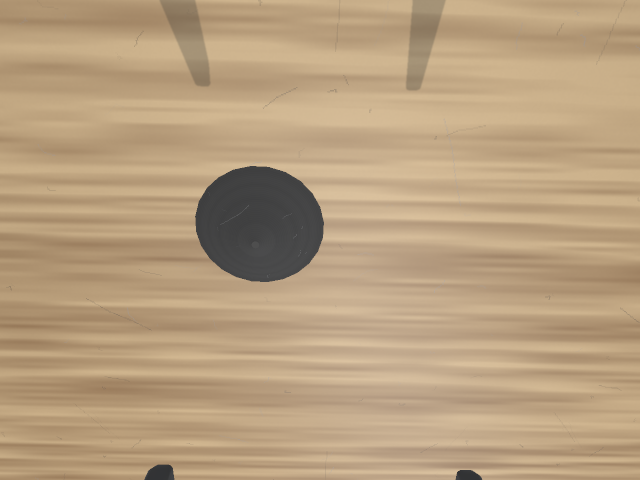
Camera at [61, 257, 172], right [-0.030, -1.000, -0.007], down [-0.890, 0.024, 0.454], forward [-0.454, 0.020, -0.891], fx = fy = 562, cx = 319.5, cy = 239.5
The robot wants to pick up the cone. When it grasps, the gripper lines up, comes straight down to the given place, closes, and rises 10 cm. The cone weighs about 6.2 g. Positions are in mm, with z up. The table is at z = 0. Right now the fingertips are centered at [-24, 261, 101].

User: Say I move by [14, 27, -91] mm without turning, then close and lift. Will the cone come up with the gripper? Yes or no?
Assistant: No
